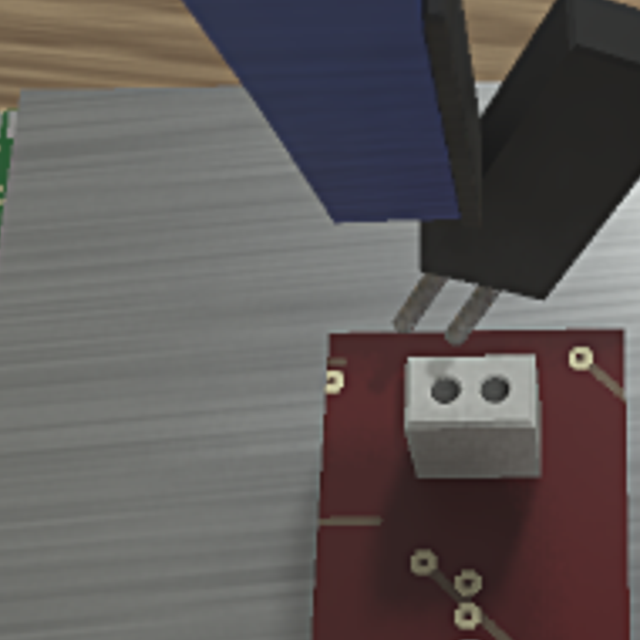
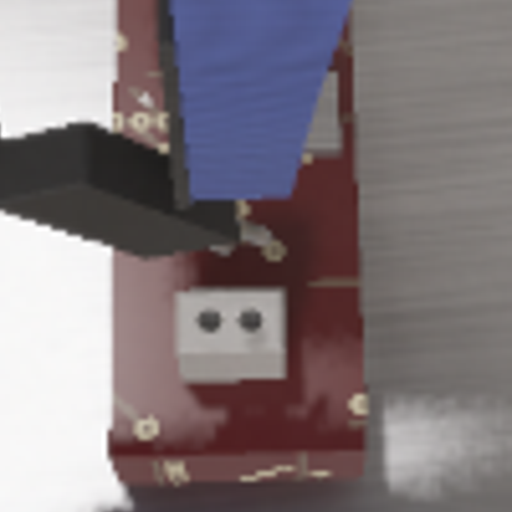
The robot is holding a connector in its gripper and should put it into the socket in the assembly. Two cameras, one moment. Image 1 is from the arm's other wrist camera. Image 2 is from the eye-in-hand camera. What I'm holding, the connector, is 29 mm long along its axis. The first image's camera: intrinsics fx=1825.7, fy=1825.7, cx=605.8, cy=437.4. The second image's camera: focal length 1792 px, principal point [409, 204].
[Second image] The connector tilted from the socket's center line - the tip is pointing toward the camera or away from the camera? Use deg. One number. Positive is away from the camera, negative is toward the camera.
6

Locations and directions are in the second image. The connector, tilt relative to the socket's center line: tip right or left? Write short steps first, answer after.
Tip at [245, 242]
20 mm back along its center line: [108, 190]
If it were straight, that would be at [240, 142]
The difference has a component of 135.9 px left
At about 14.57 px/mm, that's 135.9 / 14.57 = 9.3 mm
Its rear end leans asin(9.3 / 20) = 28° that way, so its tip points right
Answer: Right

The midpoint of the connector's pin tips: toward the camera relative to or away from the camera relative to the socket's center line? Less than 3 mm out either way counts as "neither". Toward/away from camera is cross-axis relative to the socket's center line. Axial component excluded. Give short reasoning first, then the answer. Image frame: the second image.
The second image: tip at [245, 242], socket at [230, 319]
The first image: tip at [428, 330], socket at [469, 389]
Let g be the gap along the axis, d the offset away from the second image's camera, and s the offset to the right in the second image
s ≈ 1.6 mm
In the second image it looks 6.0 mm out along the axis: 0.3 g + 0.95 d - 0.02 s = 6.0
In the first image it looks 4.1 mm out along the axis: 0.45 g - 0.89 d + 0.11 s = 4.1
Solving: g = 13.1 mm, d = 2.2 mm
Answer: neither
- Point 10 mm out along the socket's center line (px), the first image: [457, 322]
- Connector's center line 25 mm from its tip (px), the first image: [606, 82]
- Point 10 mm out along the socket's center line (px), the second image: [227, 281]
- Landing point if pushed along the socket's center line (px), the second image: [247, 294]
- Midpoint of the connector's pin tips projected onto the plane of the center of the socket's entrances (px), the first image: [447, 418]
